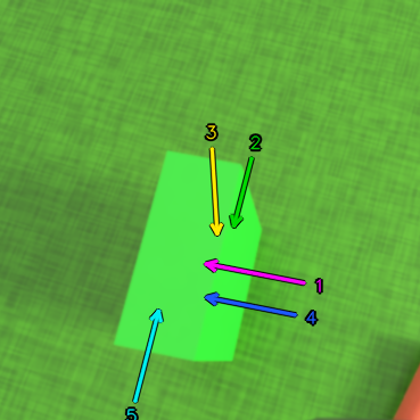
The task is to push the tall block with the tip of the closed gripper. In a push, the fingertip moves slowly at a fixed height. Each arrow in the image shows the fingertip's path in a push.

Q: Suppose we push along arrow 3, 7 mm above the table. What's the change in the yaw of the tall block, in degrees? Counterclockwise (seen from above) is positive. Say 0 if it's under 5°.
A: 0
